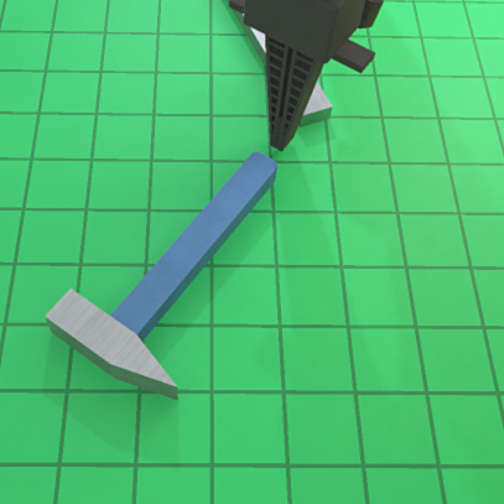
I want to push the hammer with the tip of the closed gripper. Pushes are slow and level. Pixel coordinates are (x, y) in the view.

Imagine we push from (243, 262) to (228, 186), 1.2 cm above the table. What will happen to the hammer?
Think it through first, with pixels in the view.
In the view, it goes mostly up.
The center of mass is at (116, 331).
The push's line passes right of the center of mass.
Pushing up, right of the center of mass, turns it counterclockwise.
Answer: It slides, and turns counterclockwise by about 10° (seen from above).
